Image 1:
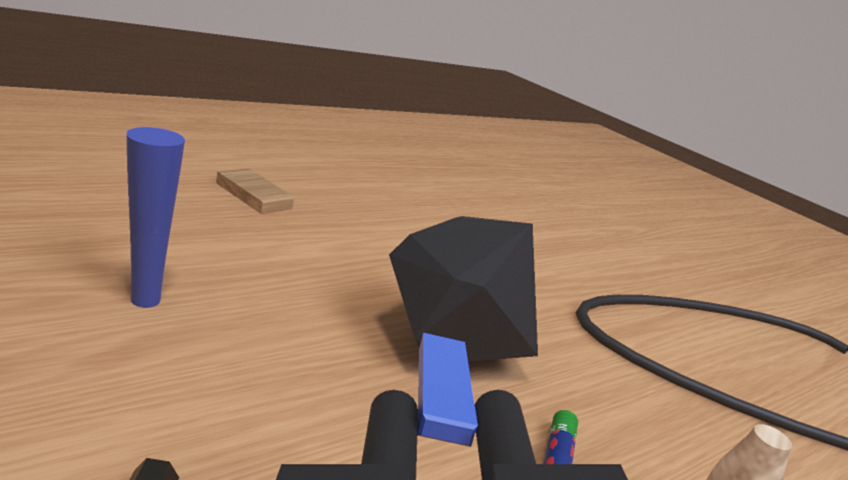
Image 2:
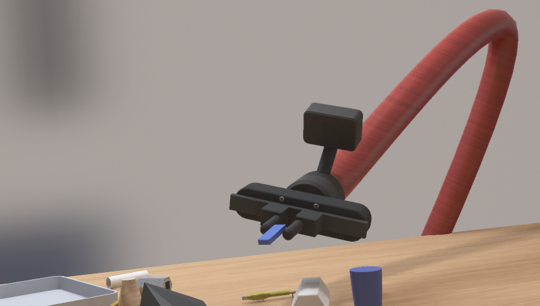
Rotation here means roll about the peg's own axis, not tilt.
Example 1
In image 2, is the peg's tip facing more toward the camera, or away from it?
Toward

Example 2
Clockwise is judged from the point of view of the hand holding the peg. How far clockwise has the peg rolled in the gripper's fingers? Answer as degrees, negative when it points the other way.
14

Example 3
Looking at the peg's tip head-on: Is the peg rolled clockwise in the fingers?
No
